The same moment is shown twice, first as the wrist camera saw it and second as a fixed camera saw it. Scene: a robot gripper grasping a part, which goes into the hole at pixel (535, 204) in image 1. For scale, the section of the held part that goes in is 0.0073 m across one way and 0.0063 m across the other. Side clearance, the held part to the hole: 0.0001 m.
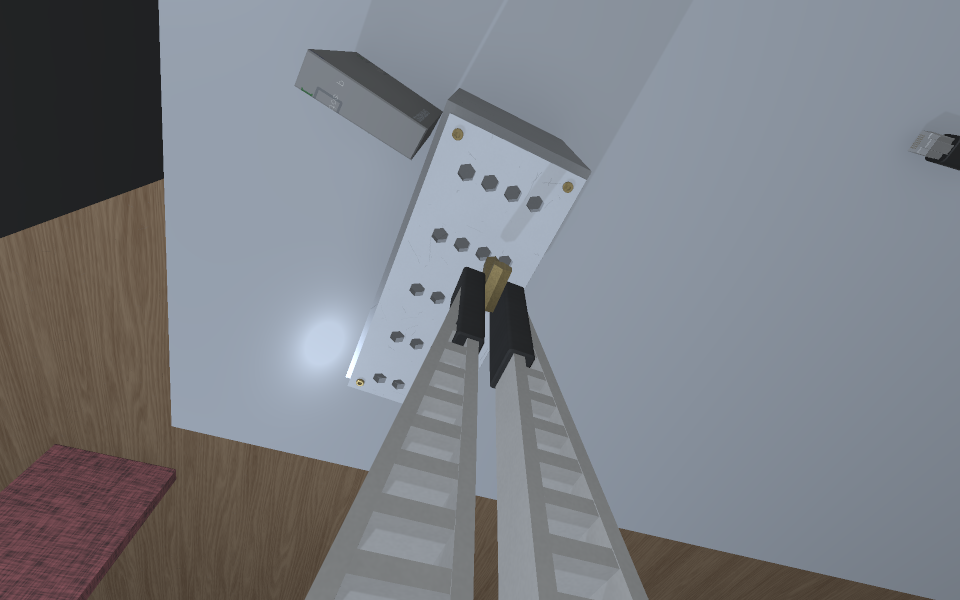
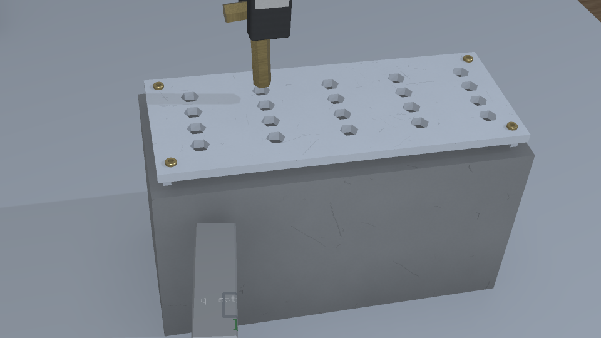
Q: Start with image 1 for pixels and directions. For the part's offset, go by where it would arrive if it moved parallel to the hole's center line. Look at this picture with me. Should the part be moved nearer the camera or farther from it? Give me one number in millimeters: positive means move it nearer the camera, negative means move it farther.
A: +19 mm
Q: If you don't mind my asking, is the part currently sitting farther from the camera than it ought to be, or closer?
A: farther
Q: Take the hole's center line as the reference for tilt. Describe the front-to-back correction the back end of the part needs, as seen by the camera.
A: Leaning away from the camera
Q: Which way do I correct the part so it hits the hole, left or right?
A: right
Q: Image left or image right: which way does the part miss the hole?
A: Image left
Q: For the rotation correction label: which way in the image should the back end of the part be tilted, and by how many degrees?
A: Right, 2°
